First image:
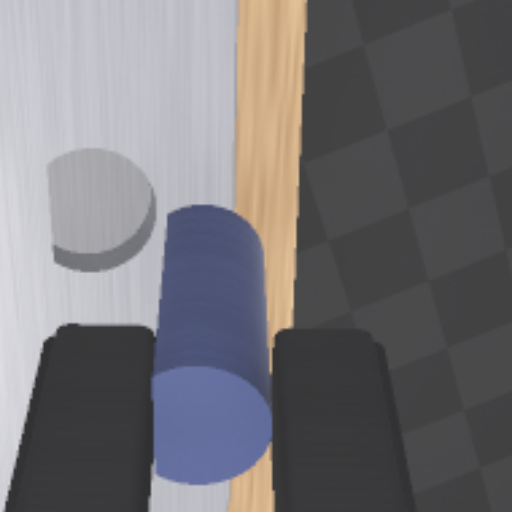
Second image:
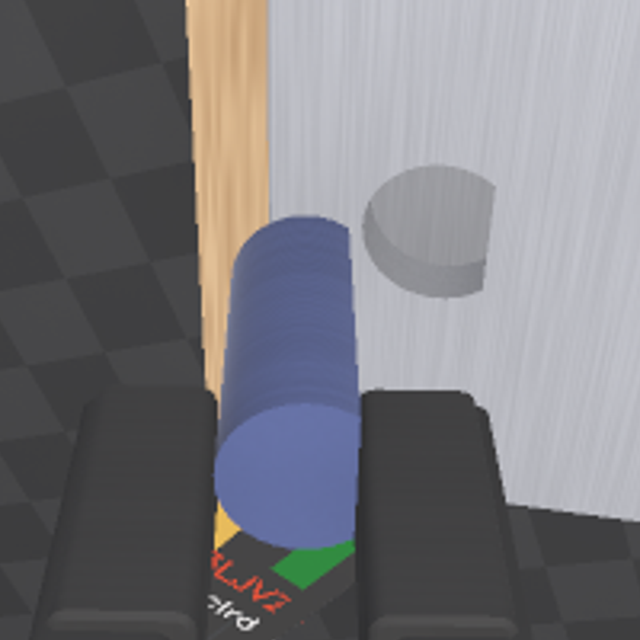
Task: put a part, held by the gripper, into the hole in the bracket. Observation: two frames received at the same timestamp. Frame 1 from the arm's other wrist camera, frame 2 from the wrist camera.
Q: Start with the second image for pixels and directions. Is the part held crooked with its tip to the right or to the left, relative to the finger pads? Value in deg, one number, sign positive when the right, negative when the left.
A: 0
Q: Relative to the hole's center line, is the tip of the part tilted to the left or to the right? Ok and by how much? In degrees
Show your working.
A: Tip at x=304, y=282
30 mm back along its center line: x=304, y=450
If it were straight, that would be at x=244, y=476
The difference has a component of 53.4 px to the right
At about 11.26 px/mm, that's 53.4 / 11.26 = 4.7 mm
Its tail end leans asin(4.7 / 30) = 9° that way, so its tip points to the left
=> 9° left
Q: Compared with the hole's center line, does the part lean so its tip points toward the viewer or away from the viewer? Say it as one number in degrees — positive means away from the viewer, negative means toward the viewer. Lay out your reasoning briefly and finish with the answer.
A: Tip at x=304, y=282
30 mm back along its center line: x=304, y=450
If it were straight, that would be at x=244, y=476
The difference has a component of 35.1 px toward the viewer
At about 7.98 px/mm, that's 35.1 / 7.98 = 4.4 mm
Its tail end leans asin(4.4 / 30) = 8° that way, so its tip points away from the viewer
=> 8
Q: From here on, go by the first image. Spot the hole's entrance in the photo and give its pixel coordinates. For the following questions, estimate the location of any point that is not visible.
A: x=91, y=211
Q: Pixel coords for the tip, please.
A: x=203, y=259
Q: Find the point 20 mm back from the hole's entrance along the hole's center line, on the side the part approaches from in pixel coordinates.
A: x=104, y=271
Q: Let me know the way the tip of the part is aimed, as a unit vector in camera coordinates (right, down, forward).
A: [0.00, -0.59, 0.81]
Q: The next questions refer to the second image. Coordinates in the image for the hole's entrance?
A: x=439, y=234
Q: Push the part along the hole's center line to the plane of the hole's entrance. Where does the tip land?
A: x=327, y=208
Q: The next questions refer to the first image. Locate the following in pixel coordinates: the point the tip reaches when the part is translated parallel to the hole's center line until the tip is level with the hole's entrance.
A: x=186, y=218
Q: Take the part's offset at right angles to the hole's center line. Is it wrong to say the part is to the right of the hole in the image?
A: No
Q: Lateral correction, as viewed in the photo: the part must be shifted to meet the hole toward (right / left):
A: Left
